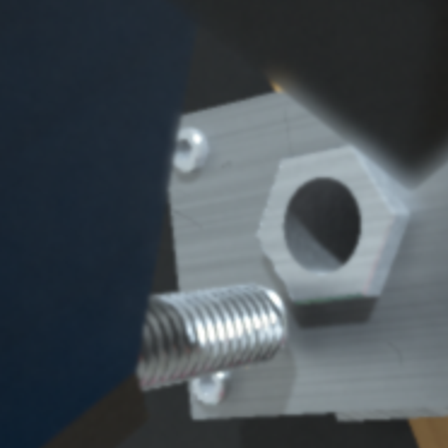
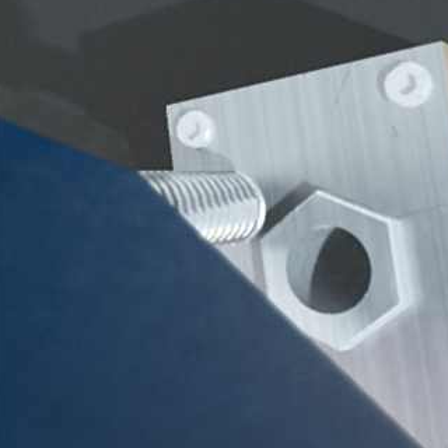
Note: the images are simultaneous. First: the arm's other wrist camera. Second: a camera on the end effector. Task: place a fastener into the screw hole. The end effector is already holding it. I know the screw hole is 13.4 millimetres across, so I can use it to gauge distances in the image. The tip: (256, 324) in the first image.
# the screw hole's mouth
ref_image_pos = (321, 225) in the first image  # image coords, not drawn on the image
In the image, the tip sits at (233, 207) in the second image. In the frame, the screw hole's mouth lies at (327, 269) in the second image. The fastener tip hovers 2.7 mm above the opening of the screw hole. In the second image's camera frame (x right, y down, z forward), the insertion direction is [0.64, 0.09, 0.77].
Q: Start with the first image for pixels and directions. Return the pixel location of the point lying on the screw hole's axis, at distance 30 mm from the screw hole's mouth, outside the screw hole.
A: (179, 219)

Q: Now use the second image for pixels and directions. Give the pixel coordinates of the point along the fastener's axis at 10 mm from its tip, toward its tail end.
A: (199, 209)

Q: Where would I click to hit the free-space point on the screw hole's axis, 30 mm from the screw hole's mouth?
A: (233, 273)

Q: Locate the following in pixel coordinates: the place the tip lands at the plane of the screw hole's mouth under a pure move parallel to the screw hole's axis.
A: (241, 207)

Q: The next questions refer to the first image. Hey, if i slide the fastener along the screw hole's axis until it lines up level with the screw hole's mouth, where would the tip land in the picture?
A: (267, 323)

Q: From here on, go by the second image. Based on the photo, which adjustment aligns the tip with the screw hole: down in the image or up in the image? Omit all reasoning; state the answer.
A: Down

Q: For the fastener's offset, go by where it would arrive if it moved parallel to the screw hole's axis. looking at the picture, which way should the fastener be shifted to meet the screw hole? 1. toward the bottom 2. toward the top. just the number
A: 1

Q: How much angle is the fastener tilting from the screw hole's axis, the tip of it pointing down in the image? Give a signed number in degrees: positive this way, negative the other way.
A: -4

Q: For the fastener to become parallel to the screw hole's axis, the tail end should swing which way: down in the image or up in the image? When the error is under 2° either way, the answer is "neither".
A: Up

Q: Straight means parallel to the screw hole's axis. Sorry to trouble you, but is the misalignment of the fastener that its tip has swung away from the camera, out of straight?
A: No

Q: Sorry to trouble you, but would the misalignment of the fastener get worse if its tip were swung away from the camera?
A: No

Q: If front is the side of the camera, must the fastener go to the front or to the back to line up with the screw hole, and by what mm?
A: To the front, 14.2 mm.
